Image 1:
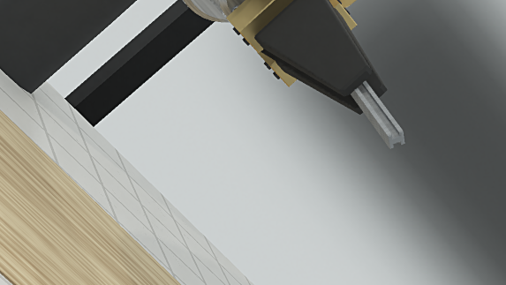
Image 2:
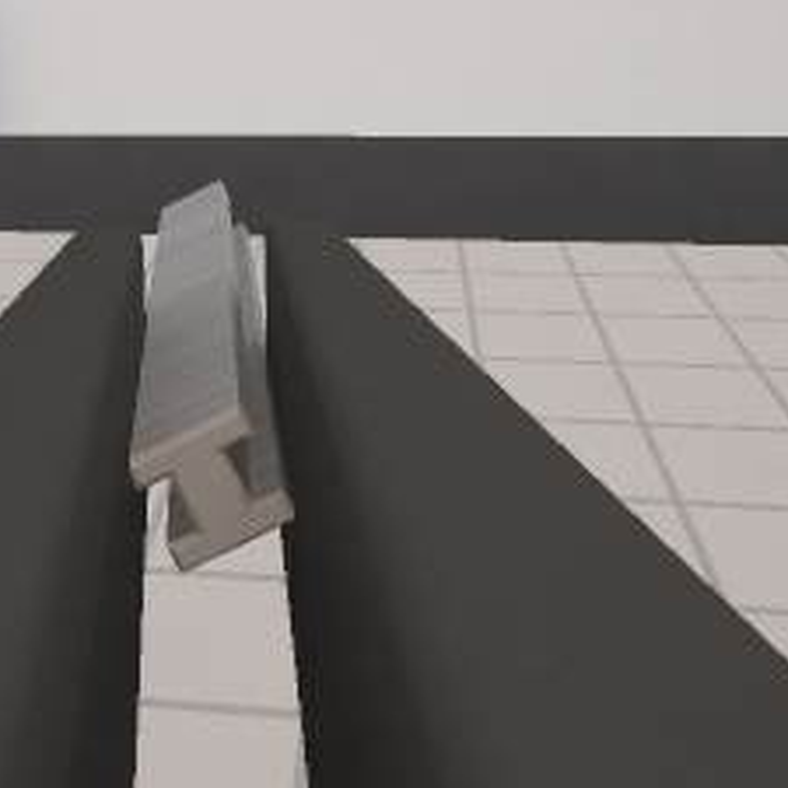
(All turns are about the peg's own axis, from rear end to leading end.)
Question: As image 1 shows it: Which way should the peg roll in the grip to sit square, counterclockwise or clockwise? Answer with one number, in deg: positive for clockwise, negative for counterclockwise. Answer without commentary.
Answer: -25
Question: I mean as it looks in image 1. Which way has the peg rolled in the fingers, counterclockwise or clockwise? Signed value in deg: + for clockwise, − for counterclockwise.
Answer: 25
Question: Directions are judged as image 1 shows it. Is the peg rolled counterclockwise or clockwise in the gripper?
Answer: Clockwise
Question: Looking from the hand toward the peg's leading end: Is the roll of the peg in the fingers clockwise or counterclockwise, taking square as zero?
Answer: Counterclockwise
